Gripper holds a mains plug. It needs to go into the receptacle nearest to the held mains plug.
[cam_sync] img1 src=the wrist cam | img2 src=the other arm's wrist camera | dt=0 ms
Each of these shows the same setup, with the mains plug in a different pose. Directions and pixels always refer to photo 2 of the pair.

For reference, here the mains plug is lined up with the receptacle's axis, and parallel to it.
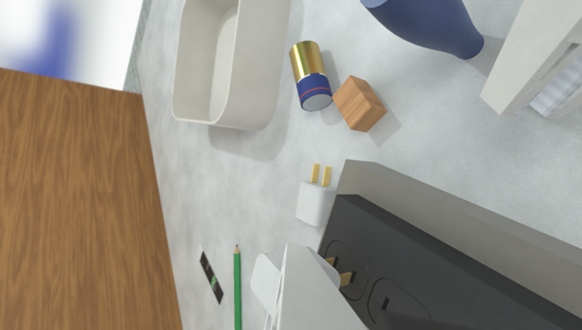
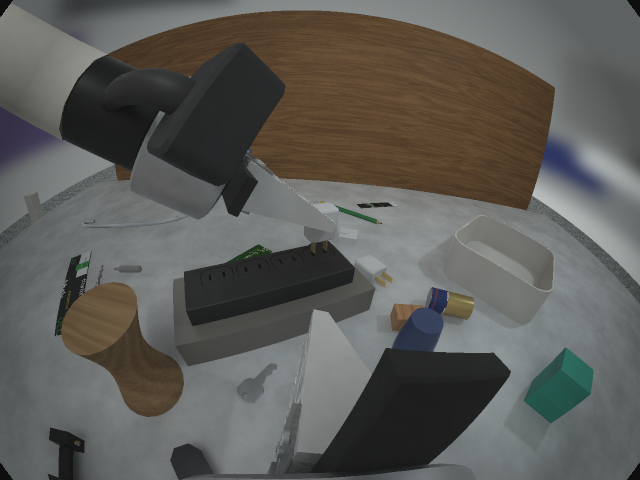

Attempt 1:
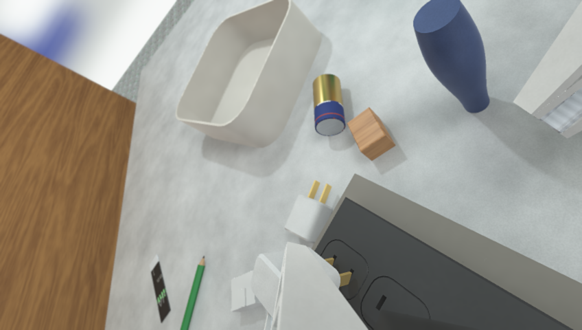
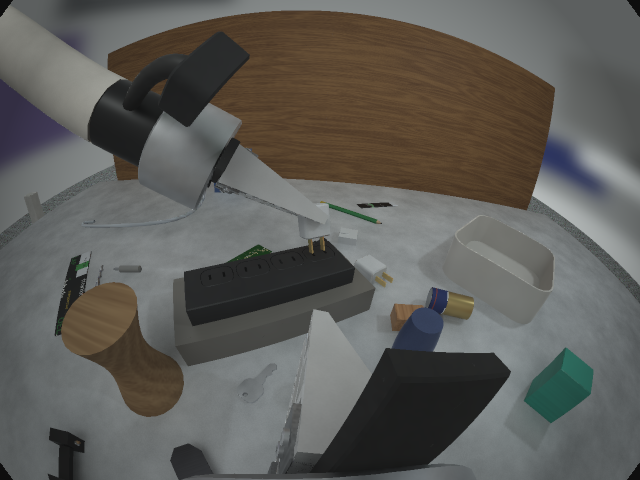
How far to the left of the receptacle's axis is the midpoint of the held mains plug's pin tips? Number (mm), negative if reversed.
2
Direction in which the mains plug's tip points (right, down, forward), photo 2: [0.09, 0.97, 0.24]

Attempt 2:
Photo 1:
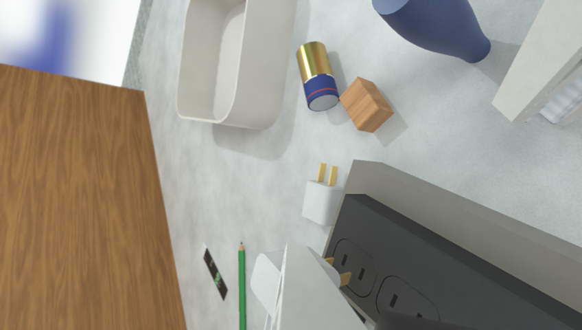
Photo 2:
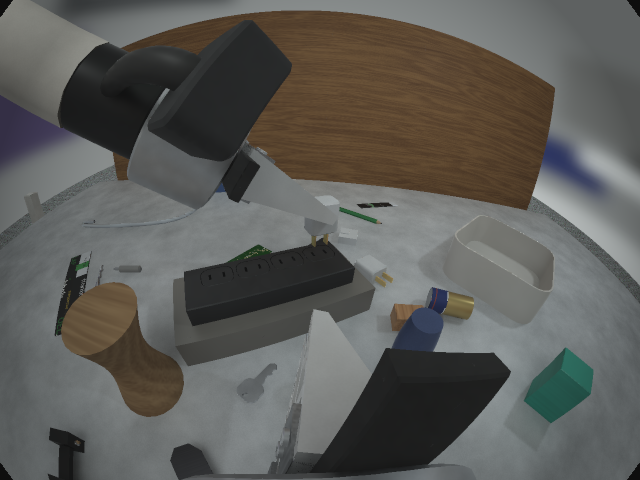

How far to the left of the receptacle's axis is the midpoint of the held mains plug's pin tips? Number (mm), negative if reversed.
0
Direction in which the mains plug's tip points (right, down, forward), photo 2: [-0.07, 0.85, 0.52]
